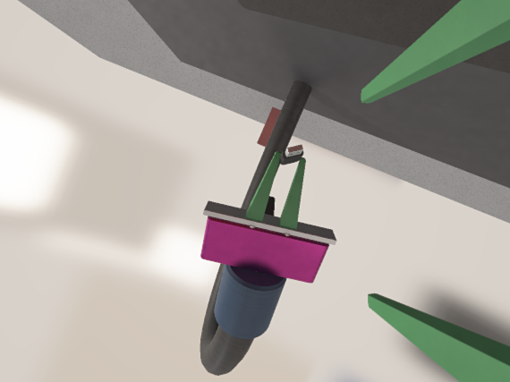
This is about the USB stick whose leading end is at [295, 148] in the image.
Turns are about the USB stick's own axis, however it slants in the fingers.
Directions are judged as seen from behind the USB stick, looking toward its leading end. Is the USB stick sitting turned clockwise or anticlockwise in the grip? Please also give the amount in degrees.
clockwise, 26 degrees

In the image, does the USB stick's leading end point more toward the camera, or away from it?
toward

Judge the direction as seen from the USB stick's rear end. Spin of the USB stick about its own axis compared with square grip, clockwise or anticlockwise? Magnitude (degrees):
clockwise, 26 degrees
